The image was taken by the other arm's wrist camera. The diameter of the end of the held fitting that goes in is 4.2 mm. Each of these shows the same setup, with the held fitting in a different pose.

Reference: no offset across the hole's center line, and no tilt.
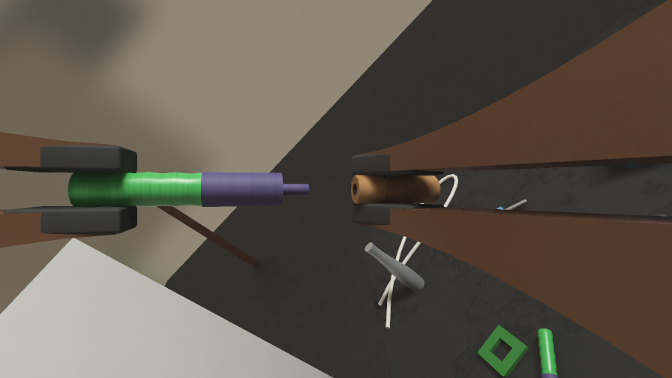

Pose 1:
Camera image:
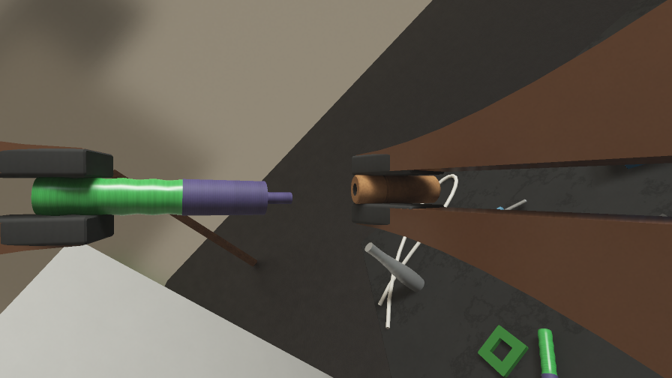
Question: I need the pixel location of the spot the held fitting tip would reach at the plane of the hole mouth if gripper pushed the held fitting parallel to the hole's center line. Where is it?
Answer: (354, 197)

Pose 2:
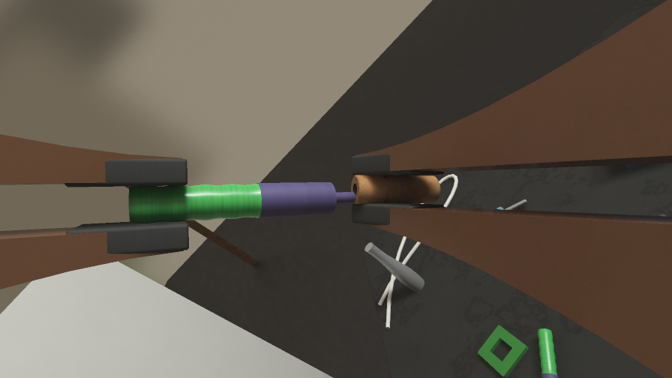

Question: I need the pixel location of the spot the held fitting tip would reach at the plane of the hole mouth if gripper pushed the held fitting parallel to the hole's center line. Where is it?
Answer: (354, 197)

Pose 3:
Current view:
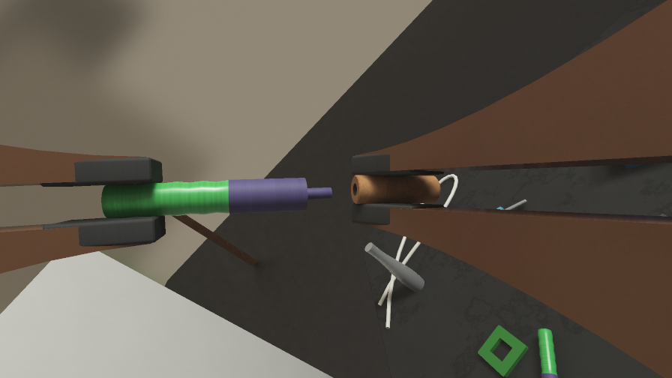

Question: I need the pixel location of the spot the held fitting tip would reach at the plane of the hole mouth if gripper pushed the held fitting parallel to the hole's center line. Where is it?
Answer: (354, 193)

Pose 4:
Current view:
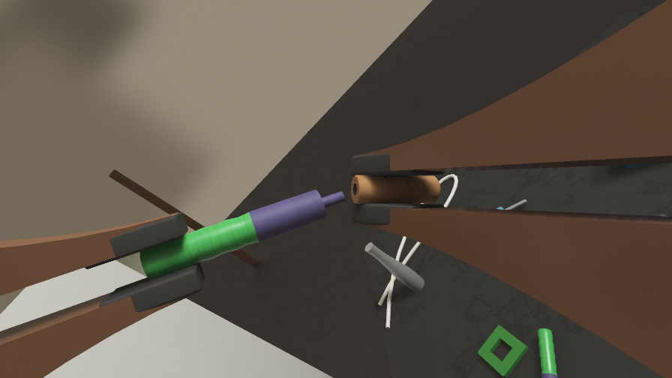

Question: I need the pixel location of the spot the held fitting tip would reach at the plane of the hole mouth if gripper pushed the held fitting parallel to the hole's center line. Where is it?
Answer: (349, 196)

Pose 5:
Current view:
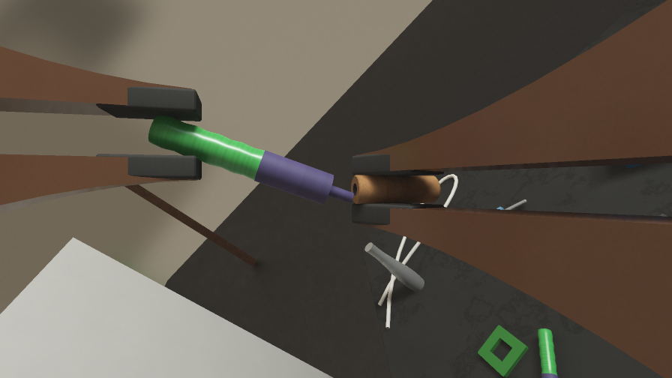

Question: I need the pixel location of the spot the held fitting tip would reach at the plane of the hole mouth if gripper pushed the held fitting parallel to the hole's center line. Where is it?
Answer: (353, 198)

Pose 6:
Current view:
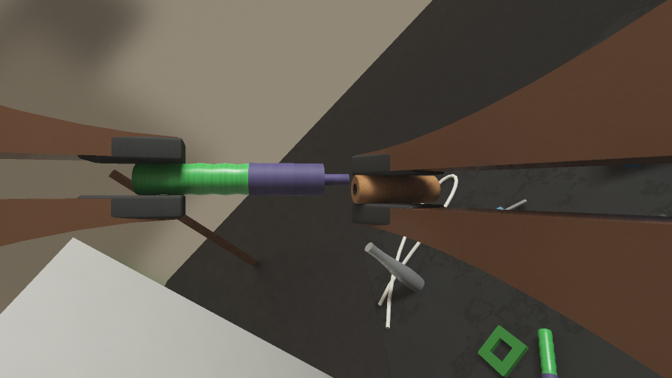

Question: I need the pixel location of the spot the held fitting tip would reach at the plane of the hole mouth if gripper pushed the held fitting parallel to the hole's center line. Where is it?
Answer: (354, 179)
